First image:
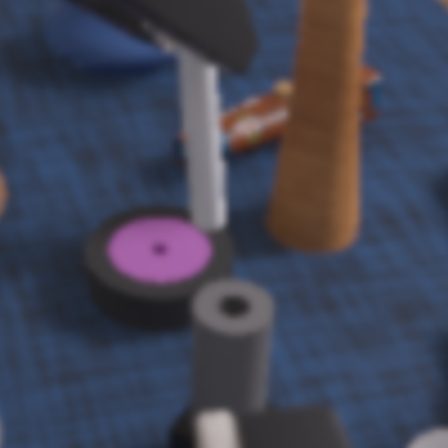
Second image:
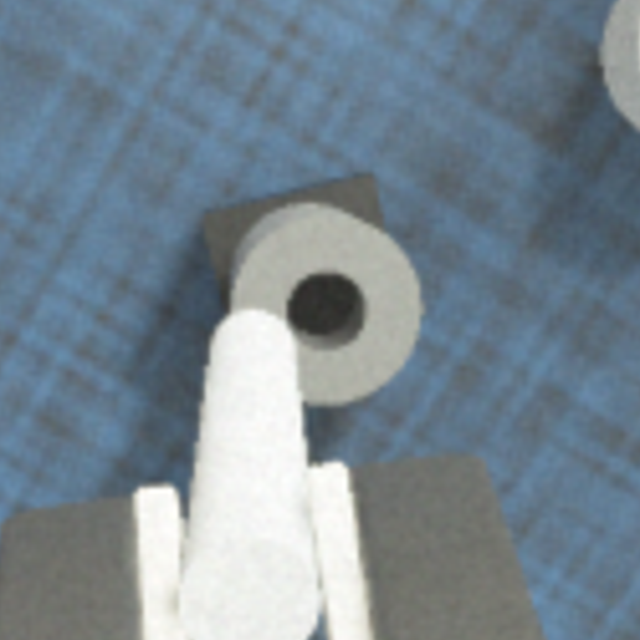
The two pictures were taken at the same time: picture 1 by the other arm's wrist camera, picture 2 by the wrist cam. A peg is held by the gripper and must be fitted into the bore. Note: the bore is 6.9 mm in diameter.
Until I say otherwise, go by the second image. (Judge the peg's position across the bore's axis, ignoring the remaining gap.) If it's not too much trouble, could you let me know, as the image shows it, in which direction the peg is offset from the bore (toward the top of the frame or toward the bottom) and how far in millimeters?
Toward the bottom of the frame, 1.2 mm

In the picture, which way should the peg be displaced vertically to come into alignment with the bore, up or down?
Up

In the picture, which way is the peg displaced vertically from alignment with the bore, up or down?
Down

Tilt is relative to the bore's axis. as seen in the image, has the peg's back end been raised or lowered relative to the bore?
it's been lowered.

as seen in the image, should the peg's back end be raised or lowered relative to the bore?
it should be raised.

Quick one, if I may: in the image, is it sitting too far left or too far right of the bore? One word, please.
left

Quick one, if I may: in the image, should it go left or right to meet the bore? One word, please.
right
